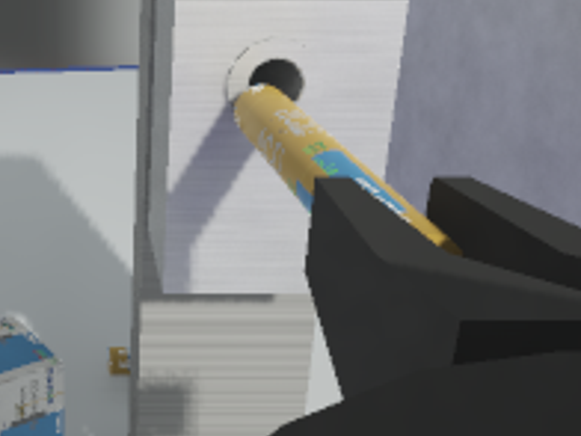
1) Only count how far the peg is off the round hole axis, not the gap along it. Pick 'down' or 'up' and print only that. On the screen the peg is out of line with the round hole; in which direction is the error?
down

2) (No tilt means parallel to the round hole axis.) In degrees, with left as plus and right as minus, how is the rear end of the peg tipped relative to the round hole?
-2°

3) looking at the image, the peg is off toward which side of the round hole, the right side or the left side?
the left side
